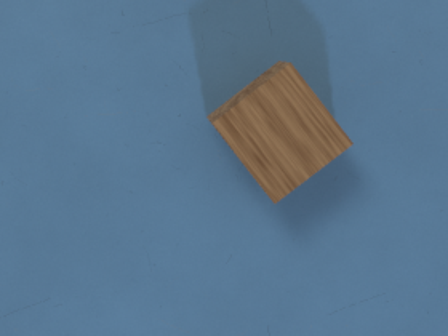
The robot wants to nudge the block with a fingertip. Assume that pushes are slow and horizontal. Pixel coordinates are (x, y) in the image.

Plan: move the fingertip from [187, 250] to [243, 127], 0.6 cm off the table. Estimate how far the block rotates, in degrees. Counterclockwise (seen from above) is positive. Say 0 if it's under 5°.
-14
